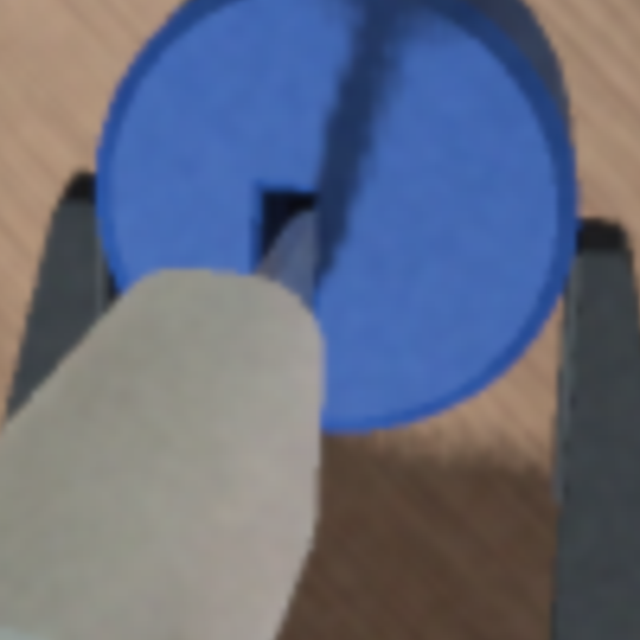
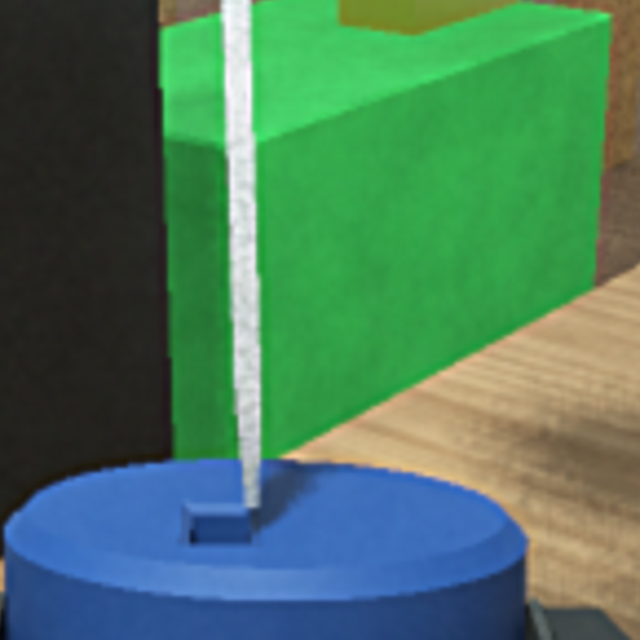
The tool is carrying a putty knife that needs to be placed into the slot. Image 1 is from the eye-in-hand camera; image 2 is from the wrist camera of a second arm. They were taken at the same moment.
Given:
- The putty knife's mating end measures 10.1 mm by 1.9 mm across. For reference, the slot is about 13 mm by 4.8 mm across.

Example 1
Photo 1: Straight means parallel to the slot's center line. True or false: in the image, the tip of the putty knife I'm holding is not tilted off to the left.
True

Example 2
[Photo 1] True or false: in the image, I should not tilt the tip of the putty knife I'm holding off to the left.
False

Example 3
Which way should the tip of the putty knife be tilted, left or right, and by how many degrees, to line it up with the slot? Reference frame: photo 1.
Left, 3 degrees

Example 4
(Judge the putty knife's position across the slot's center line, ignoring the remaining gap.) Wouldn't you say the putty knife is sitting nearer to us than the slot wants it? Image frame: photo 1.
Yes

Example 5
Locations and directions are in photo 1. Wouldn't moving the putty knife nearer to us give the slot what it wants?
No

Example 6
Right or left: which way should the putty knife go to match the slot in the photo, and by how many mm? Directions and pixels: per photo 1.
Left, 2 mm

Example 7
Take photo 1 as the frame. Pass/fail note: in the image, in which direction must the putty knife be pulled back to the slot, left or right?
Left

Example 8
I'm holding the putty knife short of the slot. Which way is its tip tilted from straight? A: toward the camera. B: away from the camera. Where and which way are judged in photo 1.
B
